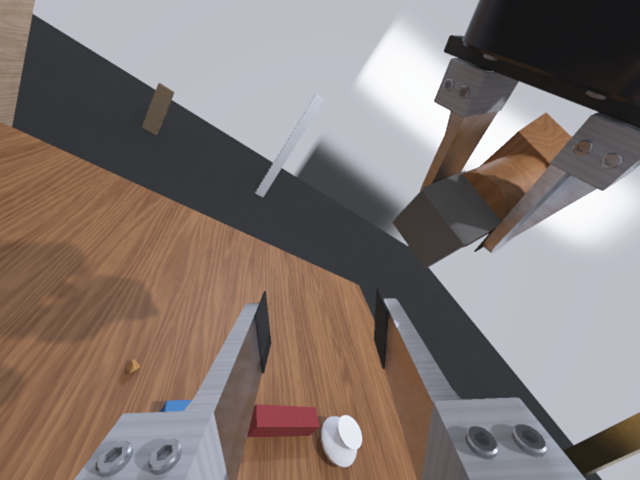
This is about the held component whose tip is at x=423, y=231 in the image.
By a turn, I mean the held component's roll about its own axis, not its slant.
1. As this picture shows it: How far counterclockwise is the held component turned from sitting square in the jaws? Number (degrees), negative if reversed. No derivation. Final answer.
-17

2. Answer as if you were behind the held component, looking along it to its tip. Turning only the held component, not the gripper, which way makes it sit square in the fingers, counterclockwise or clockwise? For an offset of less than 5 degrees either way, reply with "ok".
Clockwise

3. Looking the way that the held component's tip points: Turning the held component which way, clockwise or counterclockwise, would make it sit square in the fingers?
Clockwise
